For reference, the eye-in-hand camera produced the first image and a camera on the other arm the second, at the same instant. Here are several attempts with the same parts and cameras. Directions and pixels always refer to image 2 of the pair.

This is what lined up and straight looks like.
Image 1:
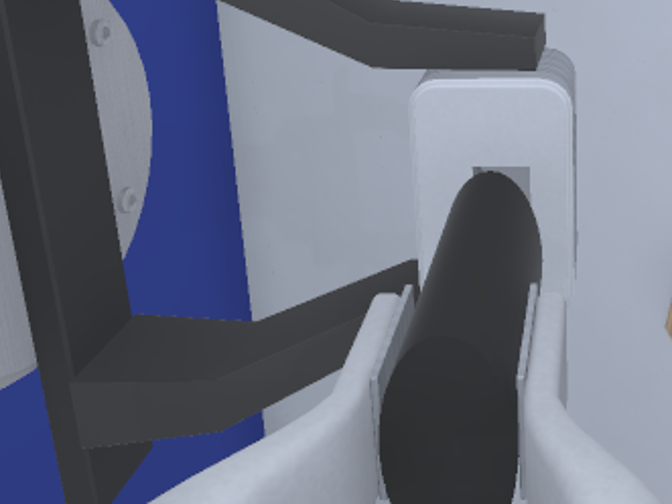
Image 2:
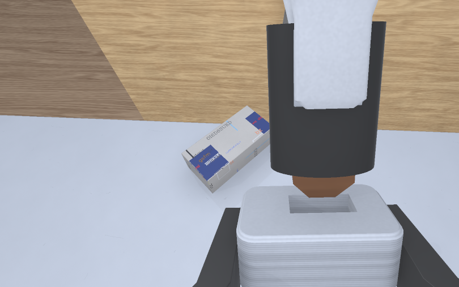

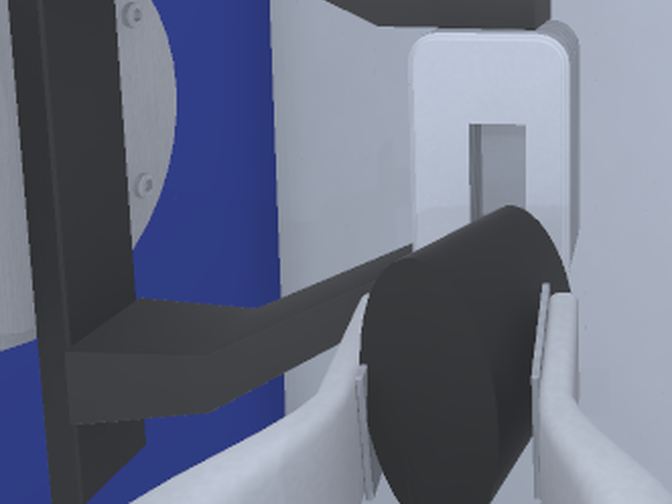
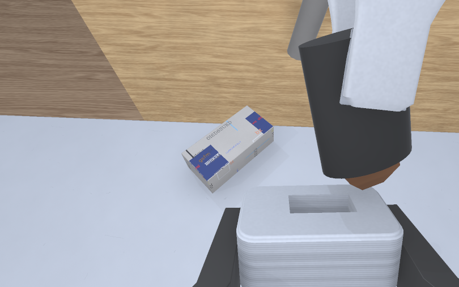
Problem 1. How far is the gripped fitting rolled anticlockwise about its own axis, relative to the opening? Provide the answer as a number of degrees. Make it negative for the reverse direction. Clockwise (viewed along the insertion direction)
+14
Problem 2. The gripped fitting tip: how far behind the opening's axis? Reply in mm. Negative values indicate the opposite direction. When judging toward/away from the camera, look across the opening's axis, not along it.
+10.7
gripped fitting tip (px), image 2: [370, 183]
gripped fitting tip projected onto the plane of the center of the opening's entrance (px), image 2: [369, 189]
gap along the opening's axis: 1.9 mm
